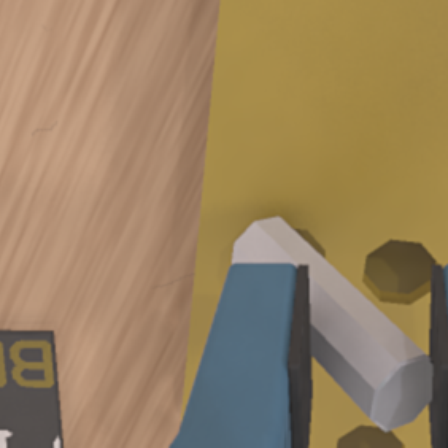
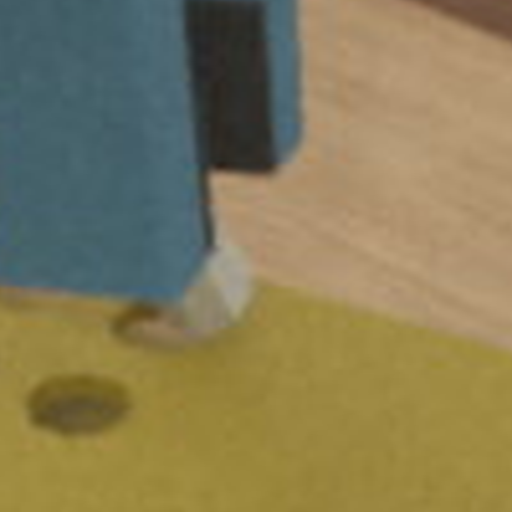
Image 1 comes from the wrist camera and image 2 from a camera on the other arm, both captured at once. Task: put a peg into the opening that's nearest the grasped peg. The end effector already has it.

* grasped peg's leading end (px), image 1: (261, 247)
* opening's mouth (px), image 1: (287, 260)
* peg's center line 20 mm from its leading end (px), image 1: (335, 321)
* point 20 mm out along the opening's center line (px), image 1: (278, 341)
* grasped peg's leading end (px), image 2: (206, 294)
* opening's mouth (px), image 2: (162, 325)
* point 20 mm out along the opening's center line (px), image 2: (159, 164)
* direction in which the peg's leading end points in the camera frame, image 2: [0.31, 0.30, 0.90]
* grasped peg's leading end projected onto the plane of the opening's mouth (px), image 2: (206, 316)
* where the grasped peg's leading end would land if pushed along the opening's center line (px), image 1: (263, 237)
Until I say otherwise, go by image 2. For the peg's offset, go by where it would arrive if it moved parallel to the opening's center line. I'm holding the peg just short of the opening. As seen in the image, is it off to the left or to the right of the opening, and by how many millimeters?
To the right, 5 mm
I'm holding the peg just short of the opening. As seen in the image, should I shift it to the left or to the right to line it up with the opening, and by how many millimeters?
To the left, 5 mm
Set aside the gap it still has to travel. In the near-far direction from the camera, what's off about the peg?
It's too far from the camera.
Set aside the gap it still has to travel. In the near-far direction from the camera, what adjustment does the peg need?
Move it nearer the camera.
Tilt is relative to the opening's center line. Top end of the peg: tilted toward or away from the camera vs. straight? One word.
toward
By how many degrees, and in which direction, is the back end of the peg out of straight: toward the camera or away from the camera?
31.0°, toward the camera
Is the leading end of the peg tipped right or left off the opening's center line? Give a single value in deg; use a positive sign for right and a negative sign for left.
15.9
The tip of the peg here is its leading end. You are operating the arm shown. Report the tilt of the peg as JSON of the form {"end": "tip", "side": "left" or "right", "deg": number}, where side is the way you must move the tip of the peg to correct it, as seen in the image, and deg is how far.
{"end": "tip", "side": "left", "deg": 15.9}
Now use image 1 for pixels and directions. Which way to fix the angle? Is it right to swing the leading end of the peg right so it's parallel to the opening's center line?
yes
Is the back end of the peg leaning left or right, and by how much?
Right, 34.5°
